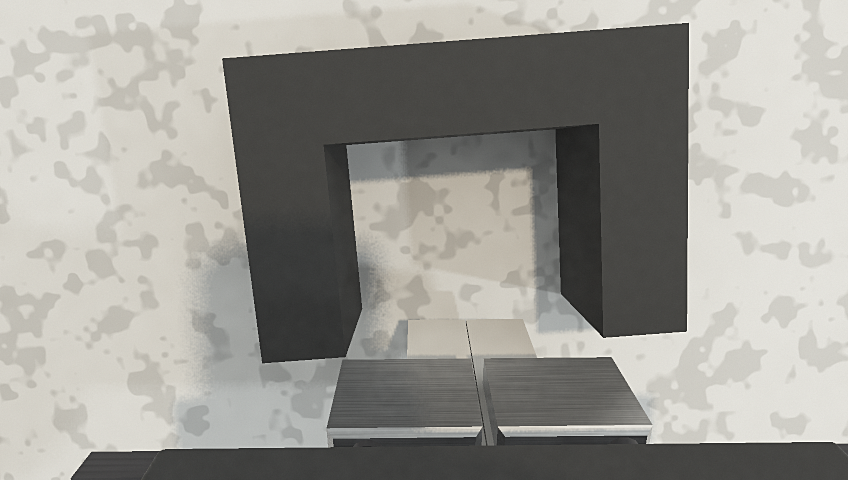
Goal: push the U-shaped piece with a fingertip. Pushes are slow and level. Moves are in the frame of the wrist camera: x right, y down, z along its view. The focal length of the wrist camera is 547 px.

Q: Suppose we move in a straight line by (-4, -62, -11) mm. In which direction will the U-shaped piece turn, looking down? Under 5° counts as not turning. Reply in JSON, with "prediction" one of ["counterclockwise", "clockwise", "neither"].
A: {"prediction": "neither"}

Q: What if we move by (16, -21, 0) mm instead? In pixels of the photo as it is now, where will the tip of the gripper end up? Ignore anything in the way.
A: (536, 247)
